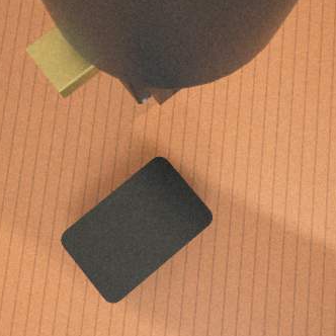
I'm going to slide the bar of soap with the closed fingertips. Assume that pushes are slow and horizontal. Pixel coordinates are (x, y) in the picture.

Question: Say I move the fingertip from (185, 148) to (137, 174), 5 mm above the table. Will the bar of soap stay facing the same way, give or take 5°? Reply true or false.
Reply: false
